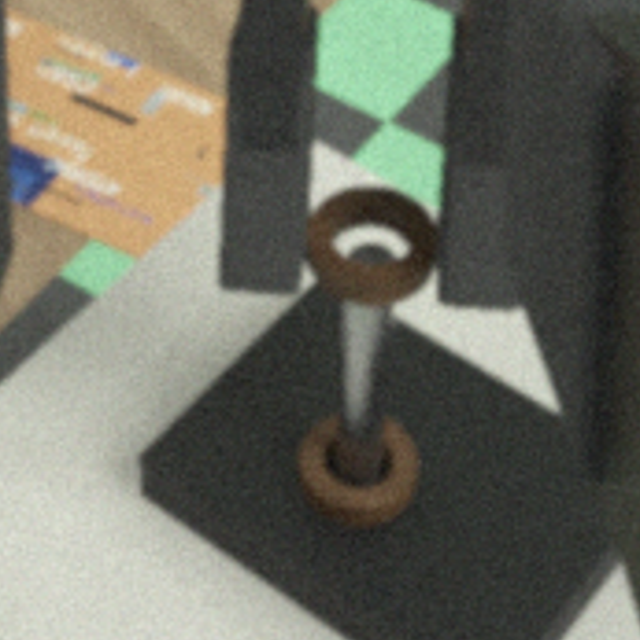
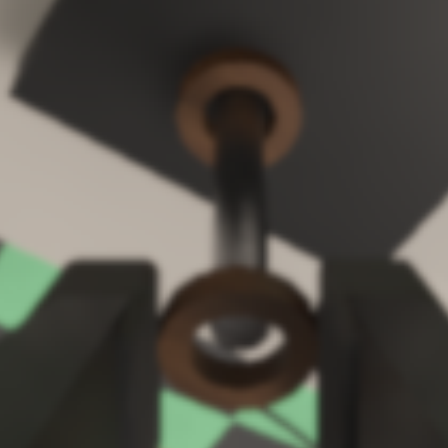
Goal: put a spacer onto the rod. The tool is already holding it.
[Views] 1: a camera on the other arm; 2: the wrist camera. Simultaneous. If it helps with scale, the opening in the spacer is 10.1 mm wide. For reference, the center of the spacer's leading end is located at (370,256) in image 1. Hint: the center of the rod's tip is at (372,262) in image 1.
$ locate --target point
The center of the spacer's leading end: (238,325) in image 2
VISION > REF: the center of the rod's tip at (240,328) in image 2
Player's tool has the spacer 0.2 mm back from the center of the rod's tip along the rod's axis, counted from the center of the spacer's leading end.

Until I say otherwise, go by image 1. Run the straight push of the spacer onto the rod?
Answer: Yes. It's lined up and straight, so guide it straight on.
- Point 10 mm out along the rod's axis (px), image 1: (375,209)
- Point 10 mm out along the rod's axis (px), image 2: (240,394)
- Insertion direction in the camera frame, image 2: [0.01, -0.64, 0.77]
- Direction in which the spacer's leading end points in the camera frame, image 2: [0.01, -0.65, 0.76]
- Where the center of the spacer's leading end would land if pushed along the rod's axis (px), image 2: (238,324)
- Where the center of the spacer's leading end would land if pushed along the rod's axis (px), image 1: (370,257)
